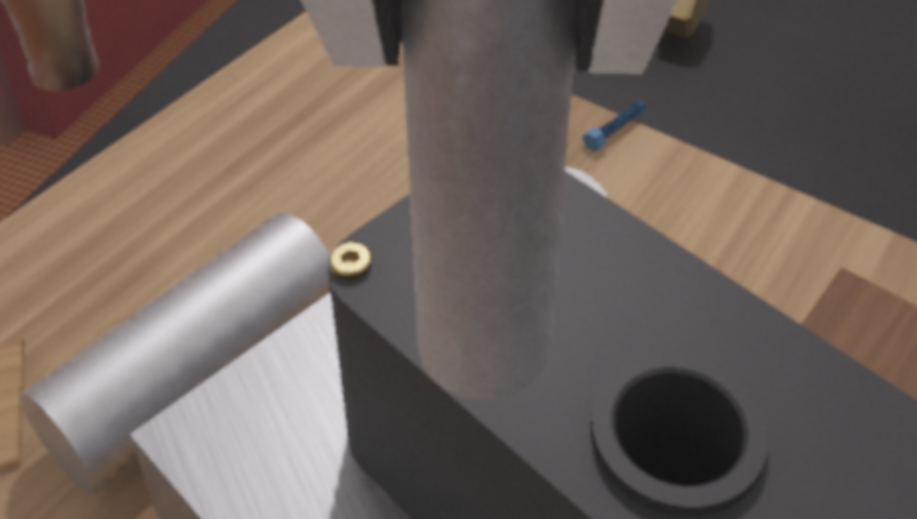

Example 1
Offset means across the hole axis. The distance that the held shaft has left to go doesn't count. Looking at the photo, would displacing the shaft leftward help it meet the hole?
No

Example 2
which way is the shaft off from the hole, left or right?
left

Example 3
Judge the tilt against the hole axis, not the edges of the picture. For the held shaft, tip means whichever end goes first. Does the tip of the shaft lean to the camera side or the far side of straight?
It leans to the far side, by 2°.
